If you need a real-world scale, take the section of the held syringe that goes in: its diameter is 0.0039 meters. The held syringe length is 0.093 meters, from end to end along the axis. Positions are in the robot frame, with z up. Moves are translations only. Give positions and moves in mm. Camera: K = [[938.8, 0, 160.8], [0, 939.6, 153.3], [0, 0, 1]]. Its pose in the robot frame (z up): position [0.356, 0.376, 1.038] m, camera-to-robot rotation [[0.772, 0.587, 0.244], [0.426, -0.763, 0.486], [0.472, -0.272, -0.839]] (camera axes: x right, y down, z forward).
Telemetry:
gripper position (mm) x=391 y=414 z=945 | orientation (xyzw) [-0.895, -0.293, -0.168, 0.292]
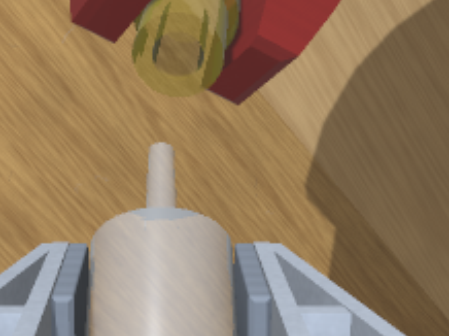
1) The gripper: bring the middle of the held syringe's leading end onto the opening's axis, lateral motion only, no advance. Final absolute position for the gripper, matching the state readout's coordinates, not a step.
x=386 y=419 z=952

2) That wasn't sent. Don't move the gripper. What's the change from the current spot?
x=0 y=0 z=0
